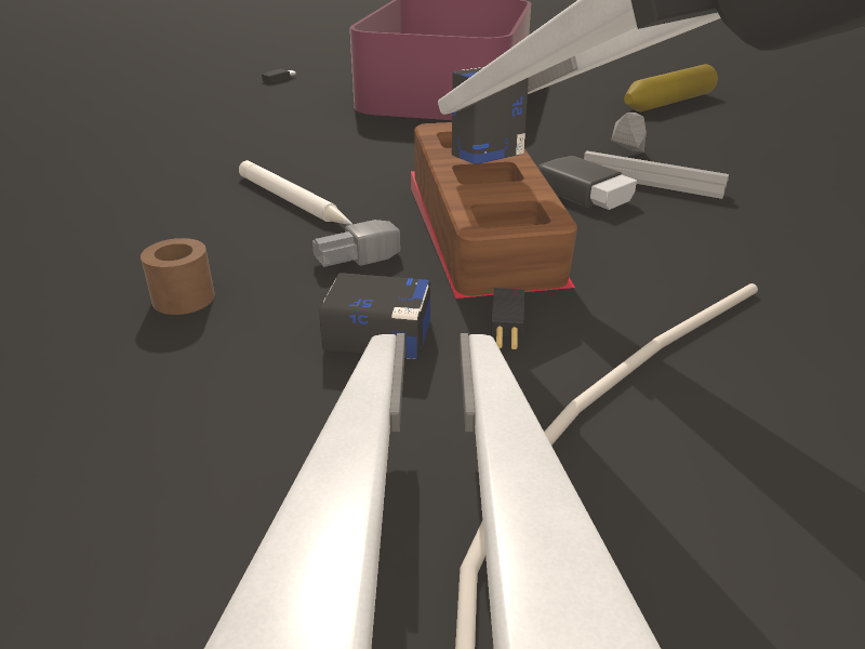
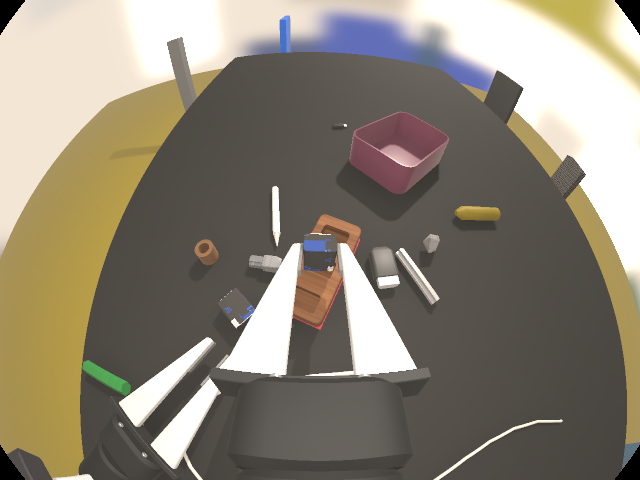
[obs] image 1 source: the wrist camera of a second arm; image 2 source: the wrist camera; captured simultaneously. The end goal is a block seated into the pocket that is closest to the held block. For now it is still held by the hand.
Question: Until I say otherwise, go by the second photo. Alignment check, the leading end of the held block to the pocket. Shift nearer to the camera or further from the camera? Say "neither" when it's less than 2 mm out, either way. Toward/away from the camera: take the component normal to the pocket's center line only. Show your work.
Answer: The second photo: leading end at (318, 262), pocket at (319, 265)
The first photo: leading end at (487, 154), pocket at (487, 172)
Let g be the gap along the axis, d the offset away from the second photo's camera, and s the offset to the right in the second photo
s ≈ -1.2 mm
In the second photo it looks 2.8 mm out along the axis: 0.37 g + 0.93 d + 0.01 s = 2.8
In the first photo it looks 7.5 mm out along the axis: 0.9 g + 0.33 d + 0.28 s = 7.5
Solving: g = 8.9 mm, d = -0.5 mm
So: neither
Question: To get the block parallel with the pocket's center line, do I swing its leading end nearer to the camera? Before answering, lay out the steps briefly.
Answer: If it were straight, the block would be seen about 23° from end-on
It's seen about 30° from end-on
Its tail end leans 30 - 23 = 7° further from the camera, so its leading end points nearer to the camera
So: No
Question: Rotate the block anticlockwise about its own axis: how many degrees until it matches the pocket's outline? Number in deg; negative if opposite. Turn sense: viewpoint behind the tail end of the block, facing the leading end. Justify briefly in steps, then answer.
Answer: Across its leading end, its midline runs from (303, 262) to (333, 263)
Matched to the pocket, that would run from (305, 257) to (331, 268)
So it's rolled about 24° anticlockwise
So: -24
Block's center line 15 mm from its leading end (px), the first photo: (489, 117)
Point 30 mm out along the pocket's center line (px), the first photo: (492, 102)
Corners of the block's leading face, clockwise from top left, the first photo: (449, 154), (499, 144), (526, 153), (475, 165)
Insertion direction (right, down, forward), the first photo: [-0.02, 0.79, 0.62]
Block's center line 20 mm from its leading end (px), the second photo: (319, 250)
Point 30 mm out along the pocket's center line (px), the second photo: (319, 252)
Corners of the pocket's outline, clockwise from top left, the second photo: (310, 252), (337, 263), (329, 280), (302, 268)
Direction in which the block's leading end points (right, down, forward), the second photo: [-0.06, 0.58, 0.81]
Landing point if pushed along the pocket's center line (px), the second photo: (318, 266)
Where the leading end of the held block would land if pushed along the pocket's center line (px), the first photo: (486, 174)
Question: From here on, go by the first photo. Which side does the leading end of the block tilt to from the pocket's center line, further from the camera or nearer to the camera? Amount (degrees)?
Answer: 8 degrees nearer
